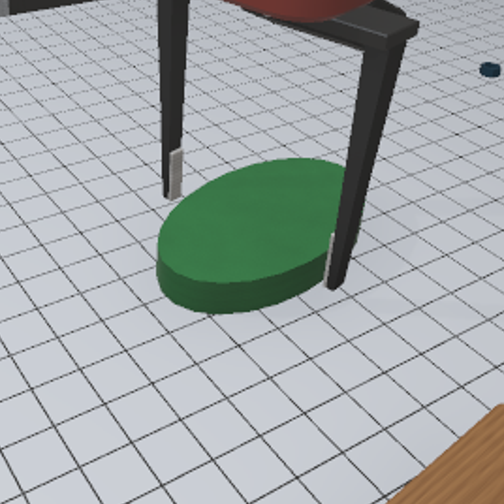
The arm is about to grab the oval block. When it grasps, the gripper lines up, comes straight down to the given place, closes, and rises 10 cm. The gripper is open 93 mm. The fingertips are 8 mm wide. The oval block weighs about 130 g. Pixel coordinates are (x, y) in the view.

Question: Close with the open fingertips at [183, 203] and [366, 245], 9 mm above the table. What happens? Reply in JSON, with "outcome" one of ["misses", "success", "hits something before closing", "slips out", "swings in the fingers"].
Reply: {"outcome": "success"}
